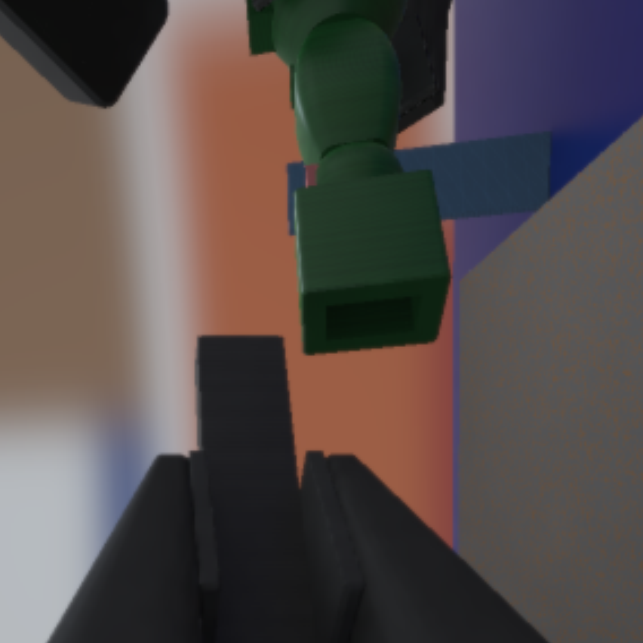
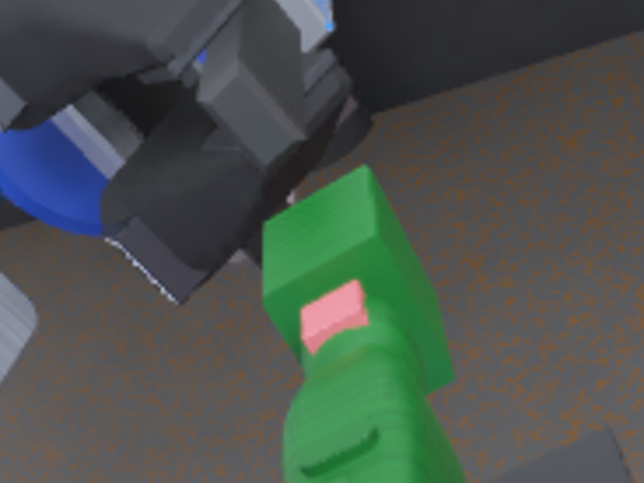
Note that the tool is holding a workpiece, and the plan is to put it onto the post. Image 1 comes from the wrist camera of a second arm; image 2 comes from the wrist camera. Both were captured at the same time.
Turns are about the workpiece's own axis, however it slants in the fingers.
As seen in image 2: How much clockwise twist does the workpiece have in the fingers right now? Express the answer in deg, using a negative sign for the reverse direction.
-30
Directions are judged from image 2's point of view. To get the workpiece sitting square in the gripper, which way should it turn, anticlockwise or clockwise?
Clockwise
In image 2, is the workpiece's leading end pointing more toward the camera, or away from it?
Away
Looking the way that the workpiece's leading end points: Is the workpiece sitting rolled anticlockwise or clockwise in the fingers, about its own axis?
Anticlockwise
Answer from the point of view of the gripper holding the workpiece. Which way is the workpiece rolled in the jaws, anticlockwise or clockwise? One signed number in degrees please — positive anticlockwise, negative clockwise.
30
